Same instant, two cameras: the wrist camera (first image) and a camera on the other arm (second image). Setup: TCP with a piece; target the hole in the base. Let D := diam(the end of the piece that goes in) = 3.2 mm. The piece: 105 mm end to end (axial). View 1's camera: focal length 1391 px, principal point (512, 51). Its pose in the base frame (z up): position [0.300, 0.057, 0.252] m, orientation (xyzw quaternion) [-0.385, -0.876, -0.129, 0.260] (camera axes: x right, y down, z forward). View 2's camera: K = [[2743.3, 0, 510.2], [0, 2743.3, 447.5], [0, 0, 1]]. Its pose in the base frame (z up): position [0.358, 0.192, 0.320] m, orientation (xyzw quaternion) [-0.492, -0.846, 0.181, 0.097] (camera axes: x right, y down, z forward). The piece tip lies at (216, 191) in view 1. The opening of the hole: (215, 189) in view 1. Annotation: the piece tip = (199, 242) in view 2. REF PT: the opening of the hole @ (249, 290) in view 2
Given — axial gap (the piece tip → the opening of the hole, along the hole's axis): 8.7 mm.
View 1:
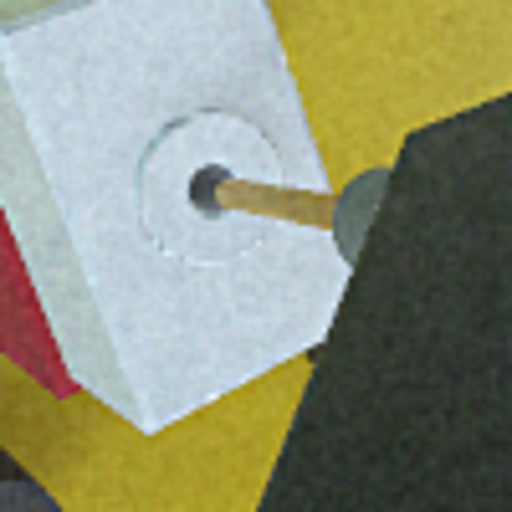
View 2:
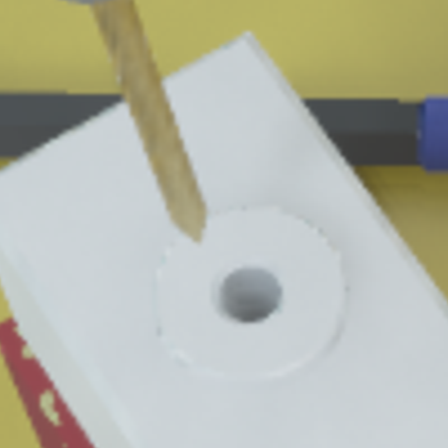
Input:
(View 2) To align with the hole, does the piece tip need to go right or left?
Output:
Right
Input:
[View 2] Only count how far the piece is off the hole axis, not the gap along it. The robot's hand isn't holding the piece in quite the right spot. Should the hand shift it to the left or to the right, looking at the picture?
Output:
It should shift it to the right.
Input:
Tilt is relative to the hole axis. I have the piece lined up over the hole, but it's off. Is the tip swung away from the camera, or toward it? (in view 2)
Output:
Toward the camera.
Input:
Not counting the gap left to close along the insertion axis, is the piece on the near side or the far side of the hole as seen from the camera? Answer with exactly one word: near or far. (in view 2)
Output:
far
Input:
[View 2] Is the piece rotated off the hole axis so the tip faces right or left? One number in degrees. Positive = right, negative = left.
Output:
+3
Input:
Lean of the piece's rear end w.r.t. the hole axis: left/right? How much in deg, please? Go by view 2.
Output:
3 deg left
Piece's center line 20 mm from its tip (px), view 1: (284, 203)
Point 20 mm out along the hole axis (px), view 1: (289, 210)
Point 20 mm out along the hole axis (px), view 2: (224, 180)
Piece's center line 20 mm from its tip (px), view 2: (153, 116)
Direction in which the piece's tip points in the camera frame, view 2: [0.08, 0.43, 0.90]
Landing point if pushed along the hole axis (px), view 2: (210, 288)
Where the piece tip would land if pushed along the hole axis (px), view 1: (187, 182)
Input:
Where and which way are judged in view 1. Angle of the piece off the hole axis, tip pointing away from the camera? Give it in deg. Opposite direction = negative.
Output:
+4
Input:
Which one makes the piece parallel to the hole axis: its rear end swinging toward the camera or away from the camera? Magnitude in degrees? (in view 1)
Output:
4 deg away
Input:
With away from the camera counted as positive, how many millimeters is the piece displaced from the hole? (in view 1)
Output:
-3.5 mm
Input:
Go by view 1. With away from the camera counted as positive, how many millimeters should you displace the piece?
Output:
3.5 mm
